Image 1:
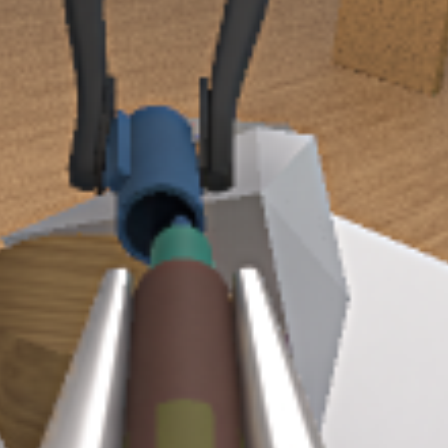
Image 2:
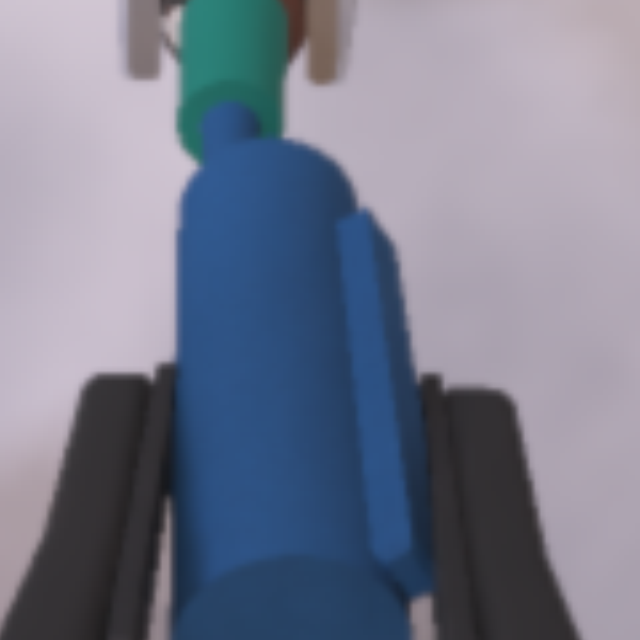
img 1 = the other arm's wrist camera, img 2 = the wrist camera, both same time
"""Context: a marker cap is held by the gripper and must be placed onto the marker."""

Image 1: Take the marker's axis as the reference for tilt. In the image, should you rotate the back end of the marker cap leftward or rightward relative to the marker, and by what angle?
Rightward, 2°
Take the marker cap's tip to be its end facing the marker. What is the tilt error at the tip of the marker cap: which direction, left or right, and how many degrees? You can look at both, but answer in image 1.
Right, 2°
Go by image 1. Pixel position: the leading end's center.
[160, 226]
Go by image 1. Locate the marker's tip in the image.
[181, 225]
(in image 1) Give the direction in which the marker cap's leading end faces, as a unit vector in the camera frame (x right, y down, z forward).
[0.04, 0.25, -0.97]
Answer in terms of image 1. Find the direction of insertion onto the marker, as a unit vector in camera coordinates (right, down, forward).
[0.01, 0.25, -0.97]
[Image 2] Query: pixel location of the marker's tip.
[227, 206]
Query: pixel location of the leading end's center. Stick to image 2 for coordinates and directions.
[268, 213]
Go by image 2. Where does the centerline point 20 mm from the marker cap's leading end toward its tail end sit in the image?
[279, 416]
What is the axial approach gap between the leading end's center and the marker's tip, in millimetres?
0.4
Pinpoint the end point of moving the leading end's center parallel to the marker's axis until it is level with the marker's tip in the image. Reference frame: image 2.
[268, 210]
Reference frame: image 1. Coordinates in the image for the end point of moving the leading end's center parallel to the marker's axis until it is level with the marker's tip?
[160, 227]
